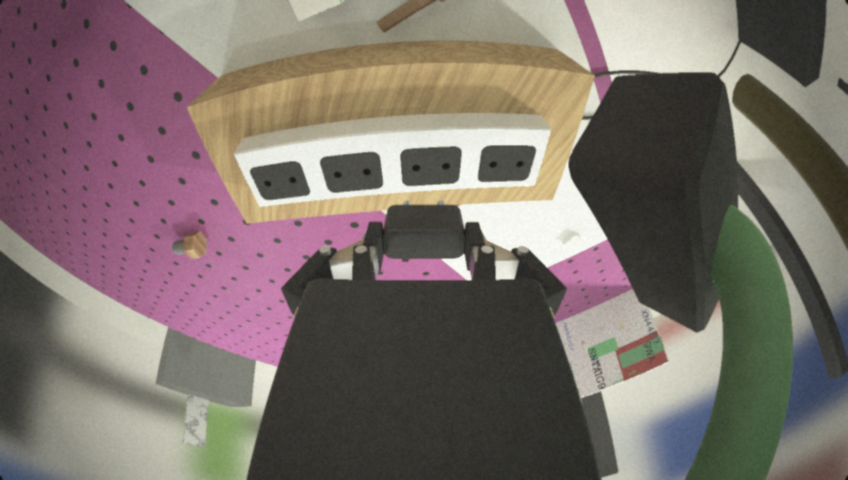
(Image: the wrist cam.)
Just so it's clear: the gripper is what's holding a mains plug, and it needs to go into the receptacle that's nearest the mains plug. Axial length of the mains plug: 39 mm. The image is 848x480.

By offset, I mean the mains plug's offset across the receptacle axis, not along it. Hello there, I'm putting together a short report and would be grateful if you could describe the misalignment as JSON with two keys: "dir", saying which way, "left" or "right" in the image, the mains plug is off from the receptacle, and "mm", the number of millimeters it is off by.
{"dir": "left", "mm": 7}

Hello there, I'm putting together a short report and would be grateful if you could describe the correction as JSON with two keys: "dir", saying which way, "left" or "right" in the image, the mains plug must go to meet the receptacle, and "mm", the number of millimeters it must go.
{"dir": "right", "mm": 7}

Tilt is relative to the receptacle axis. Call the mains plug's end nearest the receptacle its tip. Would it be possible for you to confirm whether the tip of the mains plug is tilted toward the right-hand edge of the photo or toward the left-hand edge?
It is tilted toward the right-hand edge.

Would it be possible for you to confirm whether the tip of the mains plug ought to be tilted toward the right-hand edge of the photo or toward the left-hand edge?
It ought to be tilted toward the left-hand edge.

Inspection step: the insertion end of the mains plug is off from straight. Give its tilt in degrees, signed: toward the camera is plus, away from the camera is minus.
-16°
